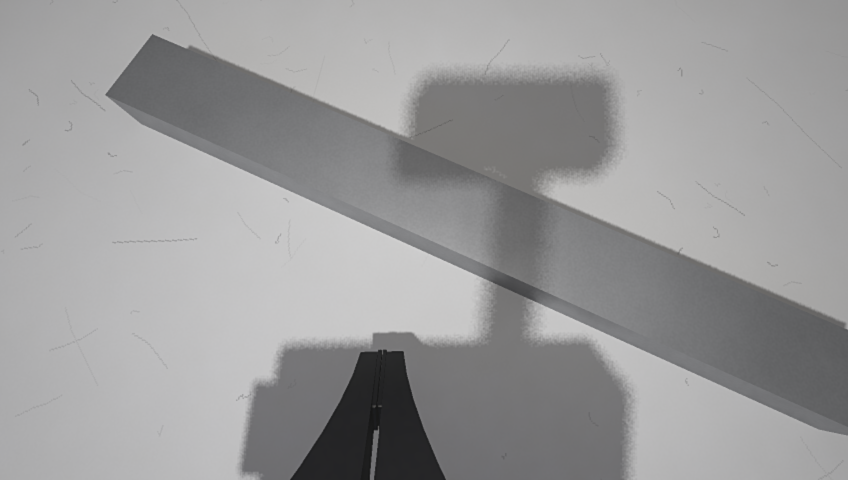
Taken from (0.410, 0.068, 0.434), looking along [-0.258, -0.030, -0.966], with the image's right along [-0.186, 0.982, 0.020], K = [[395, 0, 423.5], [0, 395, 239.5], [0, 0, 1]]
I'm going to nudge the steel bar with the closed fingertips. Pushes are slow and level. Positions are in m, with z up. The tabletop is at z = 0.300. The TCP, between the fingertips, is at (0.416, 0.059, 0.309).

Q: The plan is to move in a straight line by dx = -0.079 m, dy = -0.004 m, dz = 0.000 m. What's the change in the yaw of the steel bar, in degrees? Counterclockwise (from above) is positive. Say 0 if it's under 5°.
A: -17

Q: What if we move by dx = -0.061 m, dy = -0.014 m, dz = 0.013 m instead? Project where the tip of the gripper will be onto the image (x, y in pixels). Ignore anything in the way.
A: (377, 154)

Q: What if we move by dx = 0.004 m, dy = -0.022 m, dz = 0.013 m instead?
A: (296, 362)
